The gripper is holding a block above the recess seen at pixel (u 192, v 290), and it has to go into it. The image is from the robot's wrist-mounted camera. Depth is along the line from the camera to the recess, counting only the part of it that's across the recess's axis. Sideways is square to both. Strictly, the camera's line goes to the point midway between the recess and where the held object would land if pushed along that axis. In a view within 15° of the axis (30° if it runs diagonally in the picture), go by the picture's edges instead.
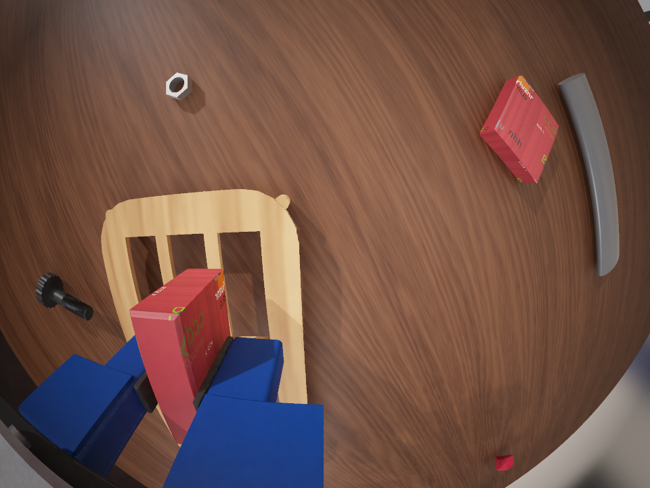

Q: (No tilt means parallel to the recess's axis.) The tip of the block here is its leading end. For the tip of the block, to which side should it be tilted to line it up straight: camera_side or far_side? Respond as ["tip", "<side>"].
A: ["tip", "camera_side"]
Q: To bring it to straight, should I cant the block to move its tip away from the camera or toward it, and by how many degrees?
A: Tip toward the camera, 5°
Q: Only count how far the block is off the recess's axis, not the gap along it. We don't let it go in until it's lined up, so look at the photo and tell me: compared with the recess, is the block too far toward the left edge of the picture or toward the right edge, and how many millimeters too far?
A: Toward the right edge, 12.8 mm
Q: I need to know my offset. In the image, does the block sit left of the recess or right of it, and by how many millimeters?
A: Right of it, 12.8 mm
